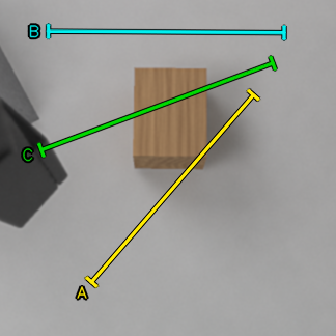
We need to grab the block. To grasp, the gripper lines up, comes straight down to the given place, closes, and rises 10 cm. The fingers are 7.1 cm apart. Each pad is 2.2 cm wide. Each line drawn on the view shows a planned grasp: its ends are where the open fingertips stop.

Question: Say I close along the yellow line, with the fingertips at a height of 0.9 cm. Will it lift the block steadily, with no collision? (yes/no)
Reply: no
